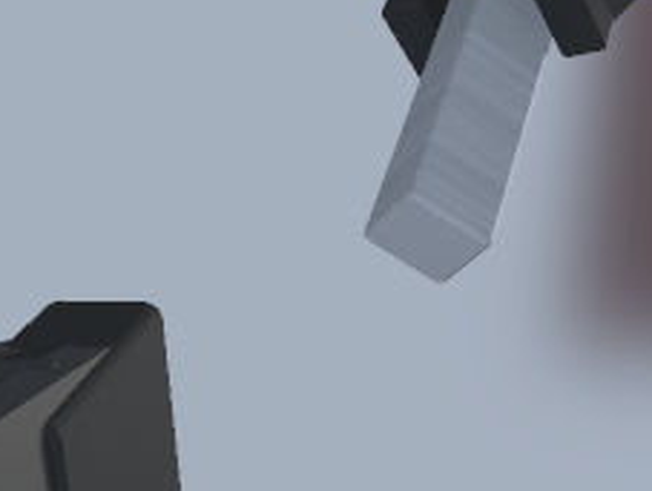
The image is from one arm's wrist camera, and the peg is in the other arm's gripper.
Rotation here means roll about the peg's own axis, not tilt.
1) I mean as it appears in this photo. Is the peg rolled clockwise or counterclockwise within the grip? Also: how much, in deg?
counterclockwise, 29 deg

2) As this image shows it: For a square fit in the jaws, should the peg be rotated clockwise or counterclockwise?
clockwise
